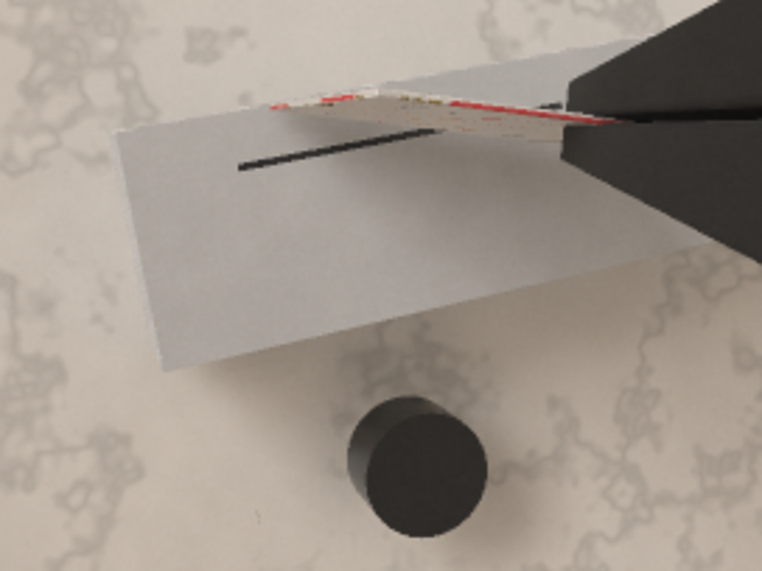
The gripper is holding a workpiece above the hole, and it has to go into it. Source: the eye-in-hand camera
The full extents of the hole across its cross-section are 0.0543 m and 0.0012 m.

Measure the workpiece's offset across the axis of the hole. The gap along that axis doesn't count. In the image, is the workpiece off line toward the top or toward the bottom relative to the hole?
Toward the top

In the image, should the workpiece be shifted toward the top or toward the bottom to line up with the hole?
Toward the bottom

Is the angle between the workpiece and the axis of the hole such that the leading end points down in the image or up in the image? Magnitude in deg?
0.2° down

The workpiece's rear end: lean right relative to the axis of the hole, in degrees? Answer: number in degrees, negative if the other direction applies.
-0.9

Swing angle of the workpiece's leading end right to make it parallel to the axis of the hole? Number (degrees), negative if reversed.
-0.9

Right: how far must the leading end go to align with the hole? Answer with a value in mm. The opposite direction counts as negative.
-4.8

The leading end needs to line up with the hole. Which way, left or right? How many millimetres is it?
4.8 mm left

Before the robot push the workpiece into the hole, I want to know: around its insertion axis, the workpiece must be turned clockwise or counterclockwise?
Counterclockwise

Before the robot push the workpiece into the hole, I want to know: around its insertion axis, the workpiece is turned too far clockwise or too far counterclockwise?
Too far clockwise

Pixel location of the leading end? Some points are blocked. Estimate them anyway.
(439, 127)

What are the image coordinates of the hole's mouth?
(406, 135)

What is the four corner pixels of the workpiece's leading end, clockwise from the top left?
(279, 105), (587, 142), (587, 147), (278, 110)

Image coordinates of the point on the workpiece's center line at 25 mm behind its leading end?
(479, 126)

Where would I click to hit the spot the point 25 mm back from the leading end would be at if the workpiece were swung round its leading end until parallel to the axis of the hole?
(481, 127)

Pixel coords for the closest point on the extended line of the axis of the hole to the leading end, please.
(410, 135)

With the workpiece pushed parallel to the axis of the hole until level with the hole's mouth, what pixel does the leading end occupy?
(435, 127)
